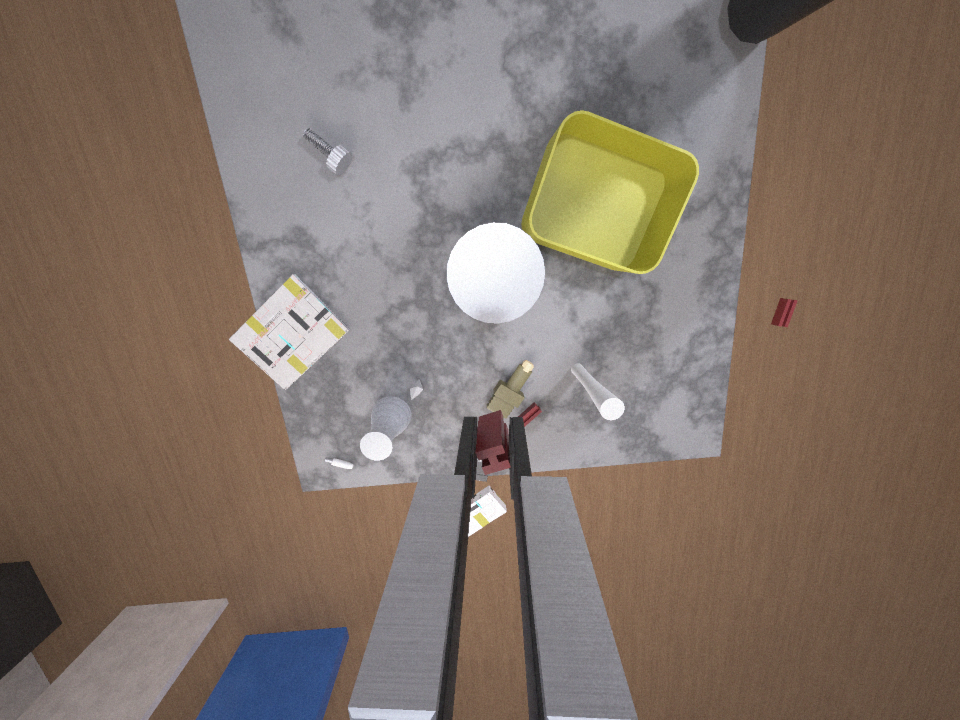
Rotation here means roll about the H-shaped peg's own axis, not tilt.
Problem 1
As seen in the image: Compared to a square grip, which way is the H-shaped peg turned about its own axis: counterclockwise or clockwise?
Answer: counterclockwise
